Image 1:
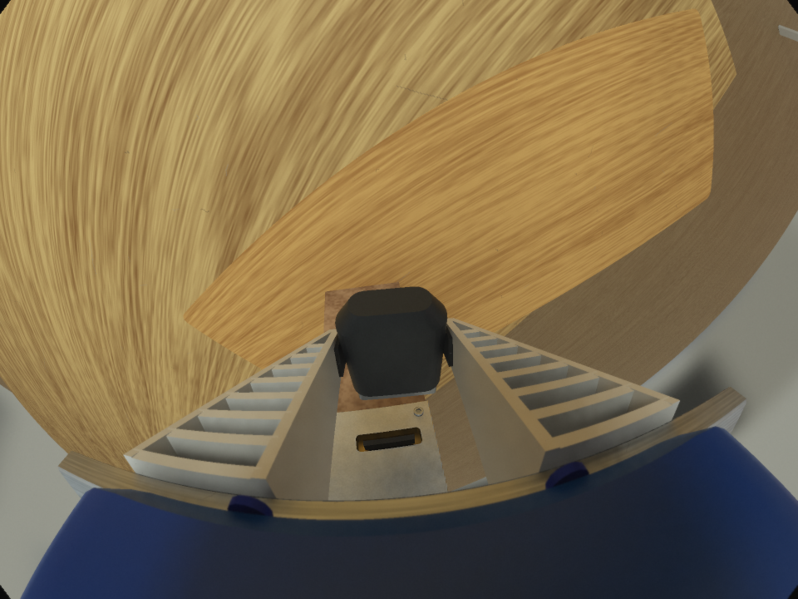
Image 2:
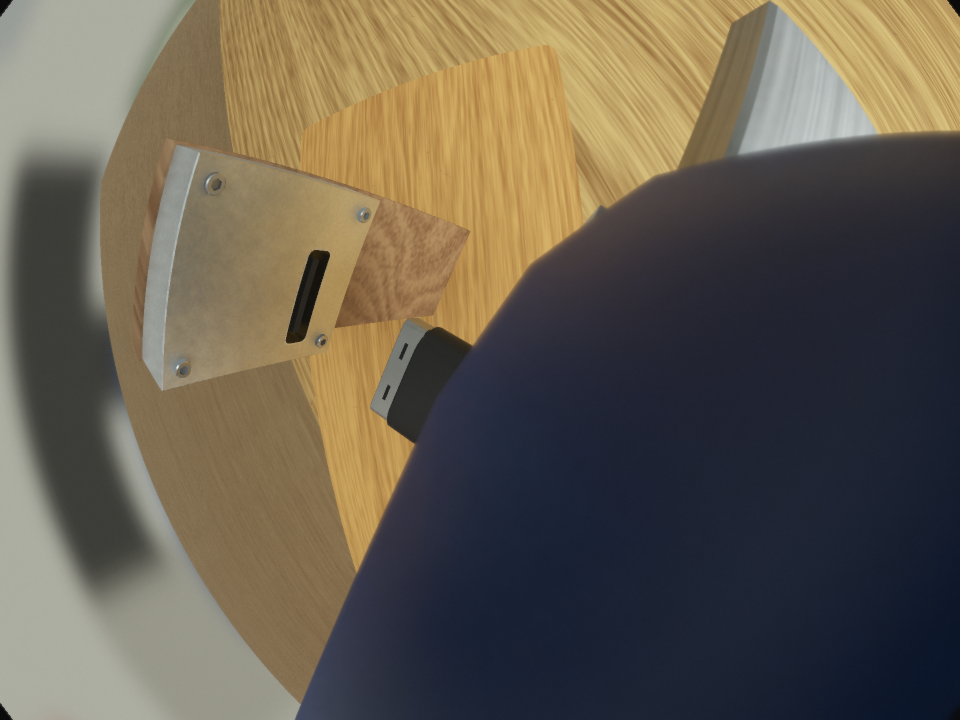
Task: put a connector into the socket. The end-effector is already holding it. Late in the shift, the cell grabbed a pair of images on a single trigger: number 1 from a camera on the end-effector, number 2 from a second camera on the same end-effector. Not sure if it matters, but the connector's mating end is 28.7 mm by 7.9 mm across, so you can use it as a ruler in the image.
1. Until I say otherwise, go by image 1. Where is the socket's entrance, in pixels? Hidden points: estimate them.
(388, 439)
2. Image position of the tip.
(397, 388)
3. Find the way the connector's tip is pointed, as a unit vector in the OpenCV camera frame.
[0.04, 0.72, 0.69]
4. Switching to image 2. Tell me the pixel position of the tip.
(393, 364)
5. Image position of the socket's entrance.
(306, 298)
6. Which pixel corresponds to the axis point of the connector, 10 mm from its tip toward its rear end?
(421, 383)
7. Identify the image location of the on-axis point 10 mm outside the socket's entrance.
(328, 313)
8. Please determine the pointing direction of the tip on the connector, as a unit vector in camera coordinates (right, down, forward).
[-0.84, -0.49, 0.24]
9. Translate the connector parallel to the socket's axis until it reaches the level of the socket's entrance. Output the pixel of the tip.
(321, 316)
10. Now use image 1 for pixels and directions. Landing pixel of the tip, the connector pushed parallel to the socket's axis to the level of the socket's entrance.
(400, 420)
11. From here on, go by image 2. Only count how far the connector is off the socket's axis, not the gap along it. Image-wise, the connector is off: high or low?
Low
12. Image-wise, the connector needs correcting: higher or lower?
Higher
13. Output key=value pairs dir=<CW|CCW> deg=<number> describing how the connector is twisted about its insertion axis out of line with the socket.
dir=CW deg=3.3
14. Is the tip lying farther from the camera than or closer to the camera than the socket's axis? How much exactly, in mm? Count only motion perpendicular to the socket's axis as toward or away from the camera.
10.8 mm farther
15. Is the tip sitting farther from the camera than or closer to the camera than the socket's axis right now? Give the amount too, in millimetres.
10.8 mm farther
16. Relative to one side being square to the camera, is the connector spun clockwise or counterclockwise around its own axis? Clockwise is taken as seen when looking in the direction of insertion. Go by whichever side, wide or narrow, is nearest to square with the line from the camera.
counterclockwise
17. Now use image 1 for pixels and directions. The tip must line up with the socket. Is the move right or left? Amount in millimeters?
6.3 mm left
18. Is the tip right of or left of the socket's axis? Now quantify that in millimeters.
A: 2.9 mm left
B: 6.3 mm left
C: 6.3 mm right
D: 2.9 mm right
C
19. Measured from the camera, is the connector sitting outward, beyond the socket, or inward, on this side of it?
Outward
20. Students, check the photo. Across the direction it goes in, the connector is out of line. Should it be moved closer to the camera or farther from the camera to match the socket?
Closer
